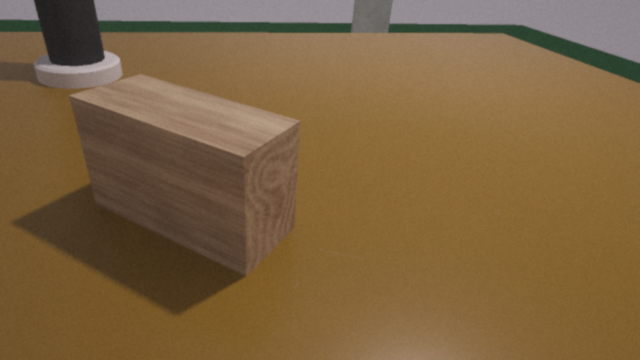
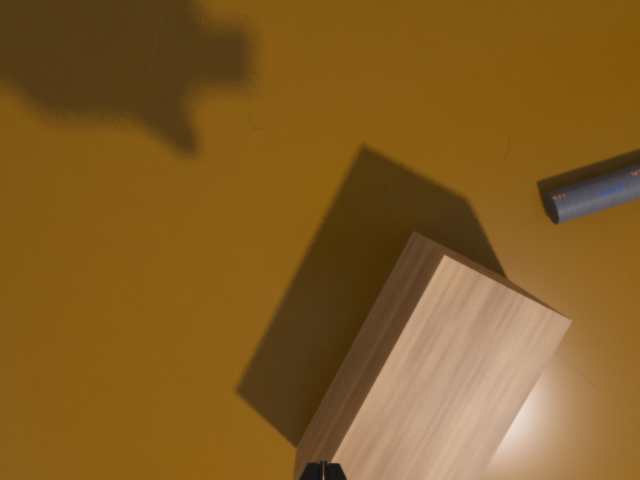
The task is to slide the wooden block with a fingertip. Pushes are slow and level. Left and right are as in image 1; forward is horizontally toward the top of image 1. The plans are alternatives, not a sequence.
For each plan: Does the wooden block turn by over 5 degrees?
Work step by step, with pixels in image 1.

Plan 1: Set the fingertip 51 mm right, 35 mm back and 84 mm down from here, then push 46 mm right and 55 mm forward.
Center of mass: [189, 166]
Path: [192, 184] to [299, 138]
Looking along the push, its line passes 65 mm right of the center of mass.
Pushing on the right turns it counterclockwise.
Answer: Yes.

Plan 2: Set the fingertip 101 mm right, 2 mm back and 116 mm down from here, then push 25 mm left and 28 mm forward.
Center of mass: [189, 166]
Path: [301, 205] to [263, 177]
Looking along the push, its line passes 29 mm right of the center of mass.
Pushing on the right turns it counterclockwise.
Answer: Yes.
